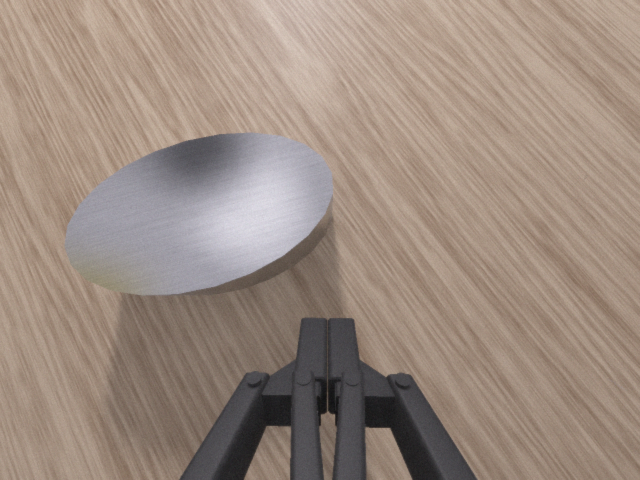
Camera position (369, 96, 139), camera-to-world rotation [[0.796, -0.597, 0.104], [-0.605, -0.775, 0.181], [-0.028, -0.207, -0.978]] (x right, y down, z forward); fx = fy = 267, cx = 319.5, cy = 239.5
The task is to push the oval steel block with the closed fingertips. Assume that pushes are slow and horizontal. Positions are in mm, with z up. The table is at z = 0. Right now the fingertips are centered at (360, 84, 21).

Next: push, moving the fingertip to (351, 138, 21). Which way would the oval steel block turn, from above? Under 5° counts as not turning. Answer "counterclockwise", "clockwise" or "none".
none

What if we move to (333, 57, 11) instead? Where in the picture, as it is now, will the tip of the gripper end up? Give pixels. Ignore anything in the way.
(316, 421)

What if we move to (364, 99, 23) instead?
(313, 298)

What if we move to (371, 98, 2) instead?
(327, 289)
